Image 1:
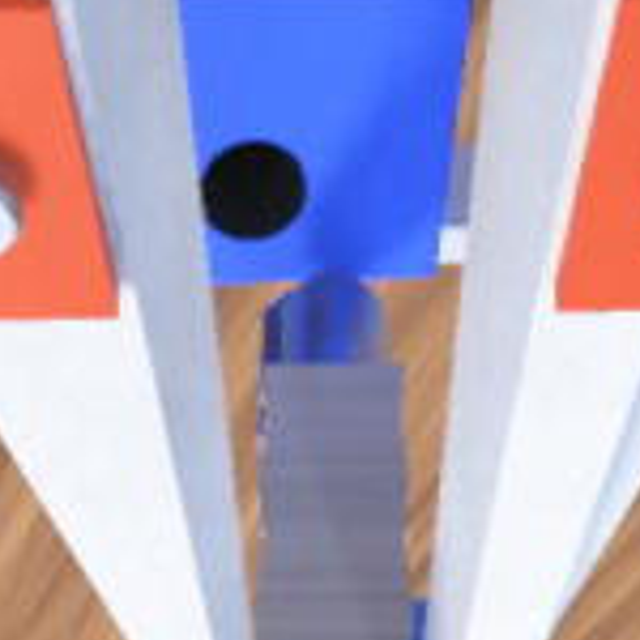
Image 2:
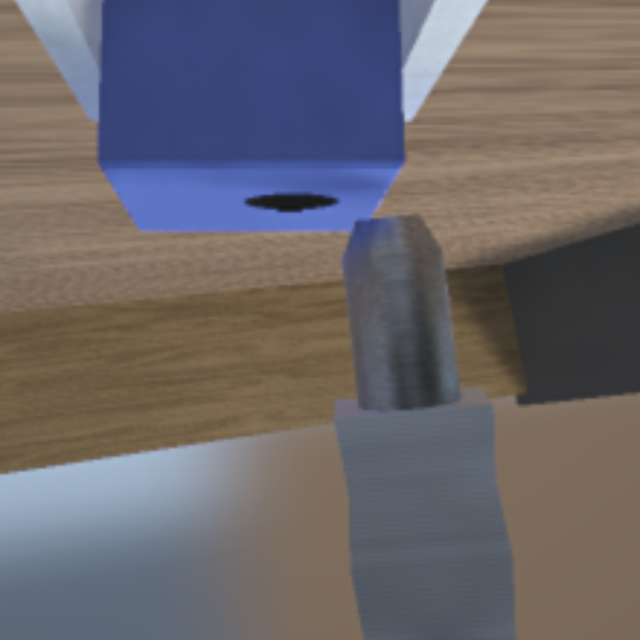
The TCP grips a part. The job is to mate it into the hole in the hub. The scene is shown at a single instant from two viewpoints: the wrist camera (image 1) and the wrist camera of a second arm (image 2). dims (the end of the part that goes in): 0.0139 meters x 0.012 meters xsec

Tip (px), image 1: (333, 295)
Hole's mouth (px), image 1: (252, 191)
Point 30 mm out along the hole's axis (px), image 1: (288, 354)
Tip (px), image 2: (387, 217)
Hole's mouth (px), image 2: (291, 202)
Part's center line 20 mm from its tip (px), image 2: (407, 388)
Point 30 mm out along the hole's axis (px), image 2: (293, 447)
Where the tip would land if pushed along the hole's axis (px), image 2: (386, 188)
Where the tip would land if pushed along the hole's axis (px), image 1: (328, 278)
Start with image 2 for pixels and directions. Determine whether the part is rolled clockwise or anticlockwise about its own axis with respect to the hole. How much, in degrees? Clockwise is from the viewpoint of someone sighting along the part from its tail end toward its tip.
5 degrees anticlockwise
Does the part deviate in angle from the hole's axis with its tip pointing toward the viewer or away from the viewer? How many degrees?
8 degrees toward
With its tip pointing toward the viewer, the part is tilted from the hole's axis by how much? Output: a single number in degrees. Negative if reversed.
+8
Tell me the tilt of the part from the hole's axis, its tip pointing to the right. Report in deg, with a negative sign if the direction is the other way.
-5
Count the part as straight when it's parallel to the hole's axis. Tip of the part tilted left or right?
Left
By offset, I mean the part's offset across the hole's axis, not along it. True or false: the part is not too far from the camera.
True
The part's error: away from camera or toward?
Toward the camera.
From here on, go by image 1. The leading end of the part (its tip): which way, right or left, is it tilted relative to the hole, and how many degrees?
Right, 9°
